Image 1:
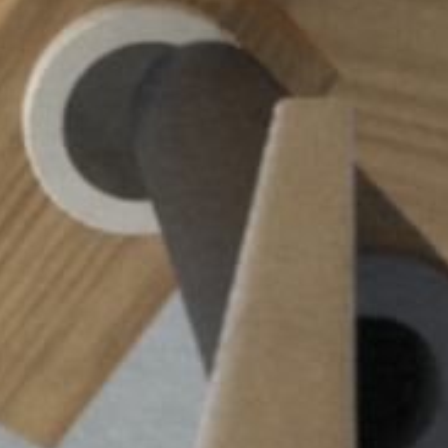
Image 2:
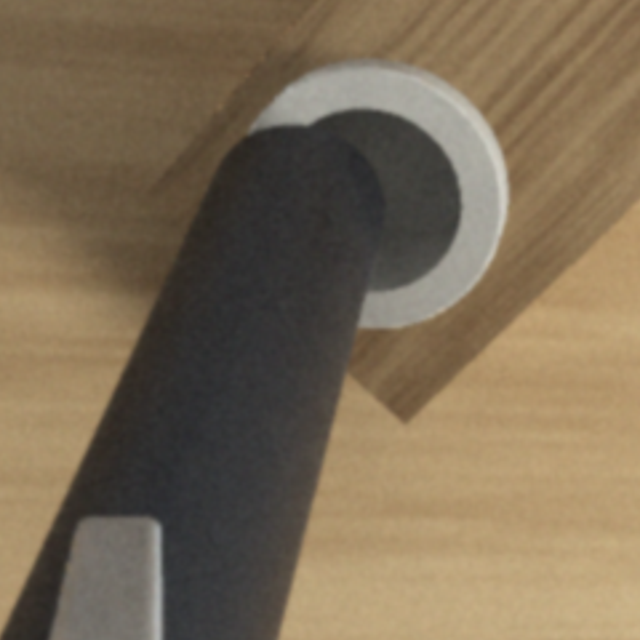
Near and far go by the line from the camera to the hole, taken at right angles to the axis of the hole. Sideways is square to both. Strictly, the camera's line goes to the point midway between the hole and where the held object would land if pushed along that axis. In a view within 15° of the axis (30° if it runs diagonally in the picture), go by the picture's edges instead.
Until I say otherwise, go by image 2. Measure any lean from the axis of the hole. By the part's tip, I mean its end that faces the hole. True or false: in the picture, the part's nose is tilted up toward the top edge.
True

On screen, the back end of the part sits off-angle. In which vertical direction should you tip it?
Up

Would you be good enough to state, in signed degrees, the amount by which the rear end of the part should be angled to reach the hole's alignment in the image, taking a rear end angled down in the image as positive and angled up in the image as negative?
-8°

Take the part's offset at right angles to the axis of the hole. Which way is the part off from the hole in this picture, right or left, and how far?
Left, 10.0 mm

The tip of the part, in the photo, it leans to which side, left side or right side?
left

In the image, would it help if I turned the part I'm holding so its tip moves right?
Yes
